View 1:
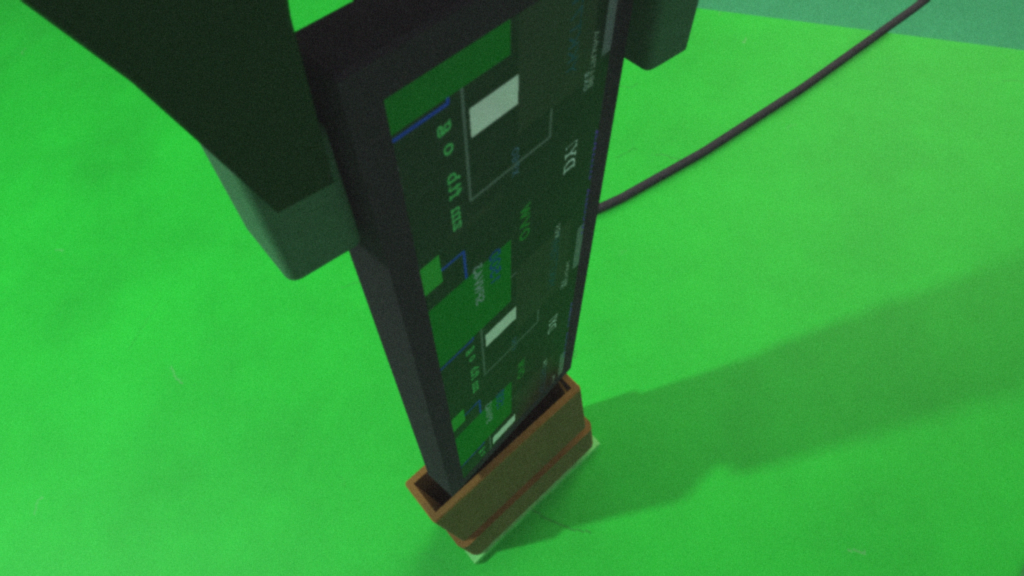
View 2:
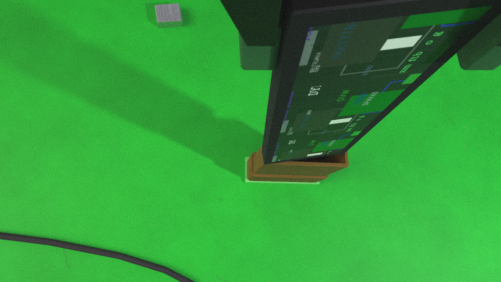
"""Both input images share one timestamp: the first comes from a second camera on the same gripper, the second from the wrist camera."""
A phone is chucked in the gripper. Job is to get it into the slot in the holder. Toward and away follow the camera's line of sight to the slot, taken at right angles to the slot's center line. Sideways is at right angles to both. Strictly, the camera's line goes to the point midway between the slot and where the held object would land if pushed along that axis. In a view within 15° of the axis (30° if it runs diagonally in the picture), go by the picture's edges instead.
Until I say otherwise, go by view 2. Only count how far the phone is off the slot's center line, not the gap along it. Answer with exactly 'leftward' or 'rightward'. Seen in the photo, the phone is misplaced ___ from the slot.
leftward
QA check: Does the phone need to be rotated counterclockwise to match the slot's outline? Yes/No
No
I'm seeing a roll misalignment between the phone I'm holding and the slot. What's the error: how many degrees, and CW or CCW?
8° CCW
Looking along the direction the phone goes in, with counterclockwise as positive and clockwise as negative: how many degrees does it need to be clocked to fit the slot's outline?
-8°
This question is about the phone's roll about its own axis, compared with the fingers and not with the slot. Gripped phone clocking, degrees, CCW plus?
+8°
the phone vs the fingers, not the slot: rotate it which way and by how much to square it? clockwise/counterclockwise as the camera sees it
clockwise, 8°
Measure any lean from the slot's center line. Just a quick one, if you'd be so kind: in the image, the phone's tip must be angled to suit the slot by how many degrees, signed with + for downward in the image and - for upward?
-2°
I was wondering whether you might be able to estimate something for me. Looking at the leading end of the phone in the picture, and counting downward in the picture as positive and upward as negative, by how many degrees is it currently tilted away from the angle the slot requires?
+2°
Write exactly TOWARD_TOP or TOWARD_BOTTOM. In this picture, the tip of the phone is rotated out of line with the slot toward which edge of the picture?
TOWARD_BOTTOM
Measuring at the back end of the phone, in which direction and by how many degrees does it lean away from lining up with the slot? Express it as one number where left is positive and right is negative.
+9°
